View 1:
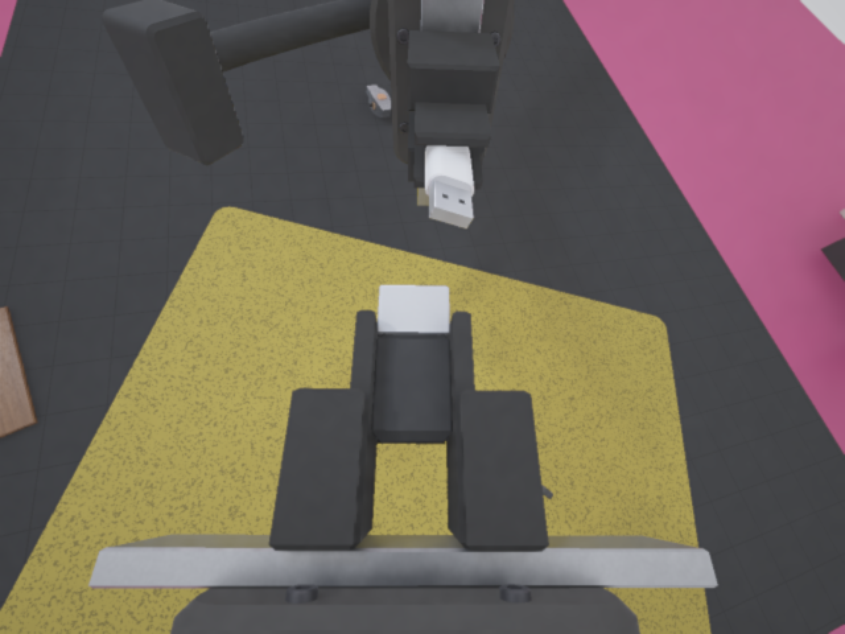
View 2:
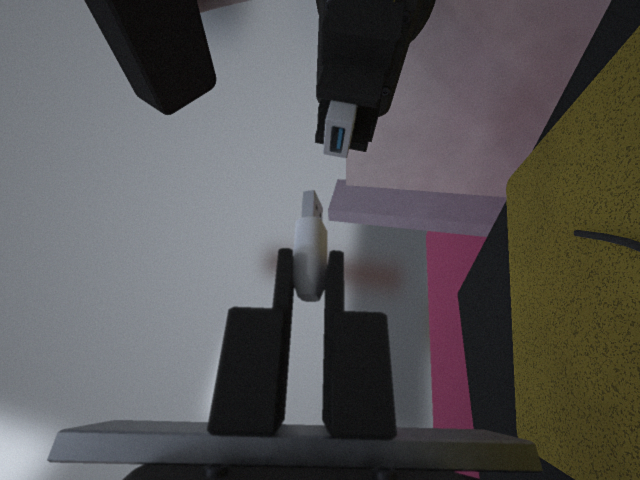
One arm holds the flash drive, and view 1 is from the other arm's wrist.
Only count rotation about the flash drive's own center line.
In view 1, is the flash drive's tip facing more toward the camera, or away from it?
Toward
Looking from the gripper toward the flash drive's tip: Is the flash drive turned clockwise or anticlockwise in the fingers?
Anticlockwise
